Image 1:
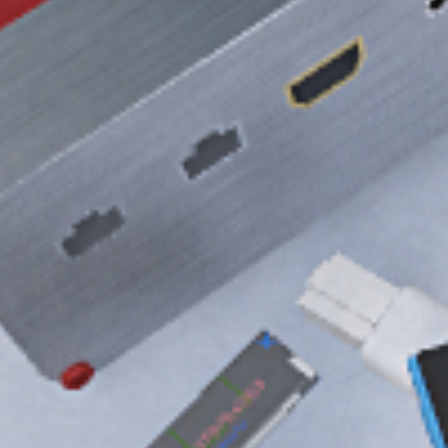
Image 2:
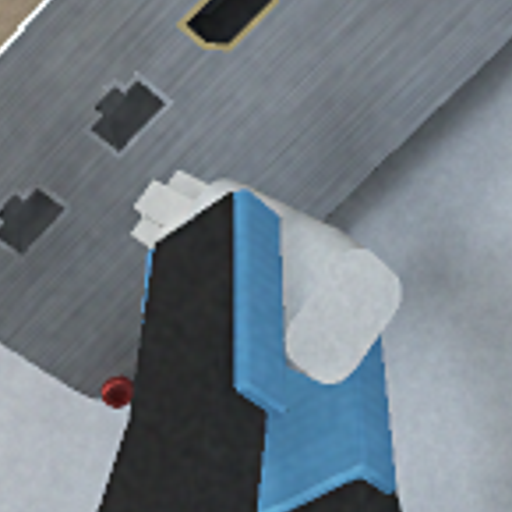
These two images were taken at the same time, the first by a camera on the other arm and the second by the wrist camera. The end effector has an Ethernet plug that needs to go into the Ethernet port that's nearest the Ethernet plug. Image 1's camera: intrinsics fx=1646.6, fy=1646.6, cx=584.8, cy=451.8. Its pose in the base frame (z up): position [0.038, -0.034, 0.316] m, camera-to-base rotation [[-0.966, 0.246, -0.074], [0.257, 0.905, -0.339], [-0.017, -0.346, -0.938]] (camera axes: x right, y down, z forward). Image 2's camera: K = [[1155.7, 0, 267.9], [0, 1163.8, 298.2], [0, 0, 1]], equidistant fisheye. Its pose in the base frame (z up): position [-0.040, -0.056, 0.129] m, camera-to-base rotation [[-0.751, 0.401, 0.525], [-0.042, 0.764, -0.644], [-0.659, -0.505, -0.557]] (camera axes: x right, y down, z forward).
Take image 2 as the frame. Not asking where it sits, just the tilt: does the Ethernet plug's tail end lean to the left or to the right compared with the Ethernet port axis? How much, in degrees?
right, 16 degrees
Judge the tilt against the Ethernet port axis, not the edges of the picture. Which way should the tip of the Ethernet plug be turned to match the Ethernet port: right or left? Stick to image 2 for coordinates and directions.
Right
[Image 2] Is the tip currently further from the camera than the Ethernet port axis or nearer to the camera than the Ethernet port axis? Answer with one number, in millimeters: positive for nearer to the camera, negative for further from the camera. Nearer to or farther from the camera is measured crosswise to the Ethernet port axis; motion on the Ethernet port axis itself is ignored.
-0.9
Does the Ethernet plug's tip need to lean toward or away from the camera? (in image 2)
It needs to lean toward the camera.
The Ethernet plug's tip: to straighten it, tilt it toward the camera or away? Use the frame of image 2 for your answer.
Toward, by 8°.
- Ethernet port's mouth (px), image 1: (212, 153)
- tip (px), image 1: (319, 284)
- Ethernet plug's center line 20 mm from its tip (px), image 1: (410, 339)
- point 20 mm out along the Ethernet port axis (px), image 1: (274, 228)
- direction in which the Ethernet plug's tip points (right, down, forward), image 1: [-0.84, -0.50, 0.20]
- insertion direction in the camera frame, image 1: [-0.62, -0.73, 0.28]
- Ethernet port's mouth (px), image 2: (128, 116)
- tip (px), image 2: (169, 213)
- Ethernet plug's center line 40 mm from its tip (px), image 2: (305, 294)
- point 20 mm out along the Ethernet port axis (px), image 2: (148, 167)
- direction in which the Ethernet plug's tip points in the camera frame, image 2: [-0.47, -0.30, 0.83]
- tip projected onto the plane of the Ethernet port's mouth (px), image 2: (131, 119)
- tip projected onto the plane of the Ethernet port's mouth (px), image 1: (213, 156)
